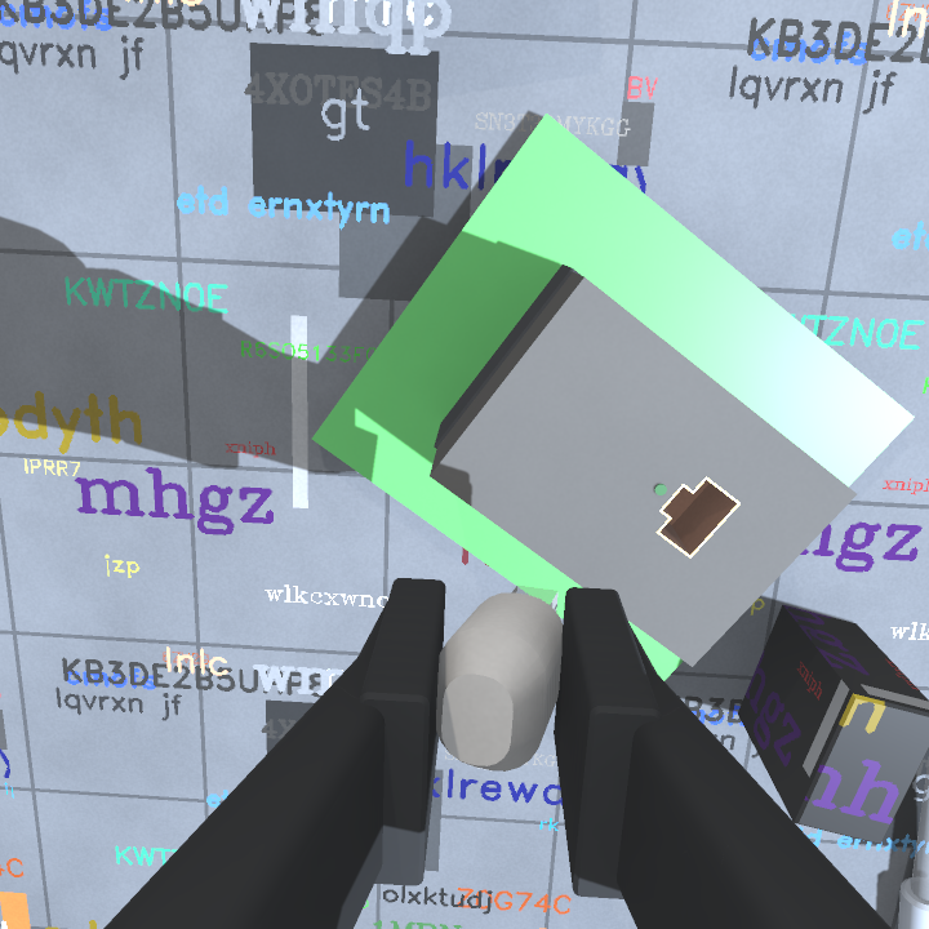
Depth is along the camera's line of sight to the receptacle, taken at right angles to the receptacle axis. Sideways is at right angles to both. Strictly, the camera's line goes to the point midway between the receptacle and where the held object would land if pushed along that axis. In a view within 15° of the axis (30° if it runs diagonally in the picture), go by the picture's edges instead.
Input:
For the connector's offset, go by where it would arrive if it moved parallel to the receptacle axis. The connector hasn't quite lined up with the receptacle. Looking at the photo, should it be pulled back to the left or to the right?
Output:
It should be pulled back to the right.

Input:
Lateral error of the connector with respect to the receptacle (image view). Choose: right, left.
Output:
Left

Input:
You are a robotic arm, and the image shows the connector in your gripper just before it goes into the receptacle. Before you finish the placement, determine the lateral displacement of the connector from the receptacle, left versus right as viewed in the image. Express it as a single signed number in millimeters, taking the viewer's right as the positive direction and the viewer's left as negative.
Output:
-31 mm

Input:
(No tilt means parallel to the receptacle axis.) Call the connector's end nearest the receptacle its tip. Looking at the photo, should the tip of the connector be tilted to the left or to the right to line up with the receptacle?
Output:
To the left.

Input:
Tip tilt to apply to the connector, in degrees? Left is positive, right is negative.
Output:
+9°

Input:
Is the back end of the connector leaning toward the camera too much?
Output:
Yes

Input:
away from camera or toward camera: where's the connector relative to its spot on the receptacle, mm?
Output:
away from camera, 1 mm

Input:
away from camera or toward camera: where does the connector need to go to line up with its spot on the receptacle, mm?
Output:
toward camera, 1 mm

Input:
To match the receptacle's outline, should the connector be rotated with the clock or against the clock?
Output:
with
